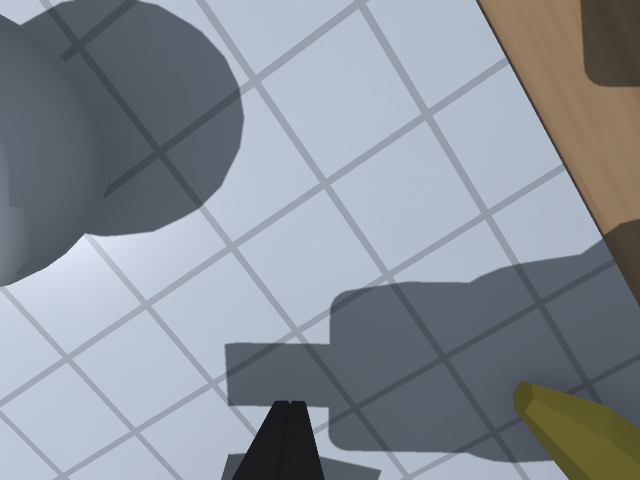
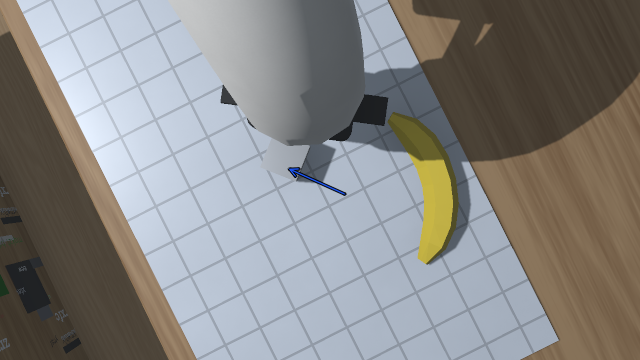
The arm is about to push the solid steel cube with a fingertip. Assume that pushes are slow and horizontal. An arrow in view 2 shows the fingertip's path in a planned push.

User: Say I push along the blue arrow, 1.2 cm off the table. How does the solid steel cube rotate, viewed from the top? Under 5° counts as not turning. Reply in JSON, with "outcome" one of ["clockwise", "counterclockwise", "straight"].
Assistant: {"outcome": "clockwise"}
